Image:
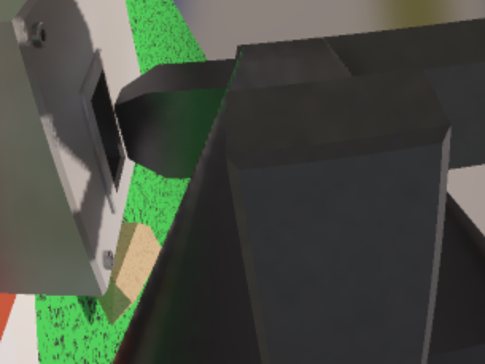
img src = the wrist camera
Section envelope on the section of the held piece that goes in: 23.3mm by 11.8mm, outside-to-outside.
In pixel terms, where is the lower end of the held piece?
(124, 124)

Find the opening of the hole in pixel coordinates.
(109, 131)

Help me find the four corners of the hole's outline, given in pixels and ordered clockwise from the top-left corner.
(103, 72), (124, 156), (116, 188), (92, 102)

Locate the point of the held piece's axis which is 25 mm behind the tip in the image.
(234, 118)

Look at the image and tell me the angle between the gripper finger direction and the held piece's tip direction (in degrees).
86

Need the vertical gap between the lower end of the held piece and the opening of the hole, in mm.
2.9

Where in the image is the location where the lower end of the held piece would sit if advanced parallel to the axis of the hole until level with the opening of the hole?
(112, 124)

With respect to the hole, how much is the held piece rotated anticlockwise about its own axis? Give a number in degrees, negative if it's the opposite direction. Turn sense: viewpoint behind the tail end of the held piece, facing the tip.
0

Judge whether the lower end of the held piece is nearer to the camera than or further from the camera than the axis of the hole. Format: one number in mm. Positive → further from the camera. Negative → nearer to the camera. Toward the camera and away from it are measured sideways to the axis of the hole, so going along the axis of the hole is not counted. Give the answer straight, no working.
2.6

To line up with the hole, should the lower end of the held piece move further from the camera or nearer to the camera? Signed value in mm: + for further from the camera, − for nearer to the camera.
-2.6

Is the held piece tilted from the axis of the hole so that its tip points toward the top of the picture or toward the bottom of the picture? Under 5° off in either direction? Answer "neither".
neither

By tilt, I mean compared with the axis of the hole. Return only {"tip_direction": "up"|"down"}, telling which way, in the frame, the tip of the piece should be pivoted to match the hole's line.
{"tip_direction": "down"}

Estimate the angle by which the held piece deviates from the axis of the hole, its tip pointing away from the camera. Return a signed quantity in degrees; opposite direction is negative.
4

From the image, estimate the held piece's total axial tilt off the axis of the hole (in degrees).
4
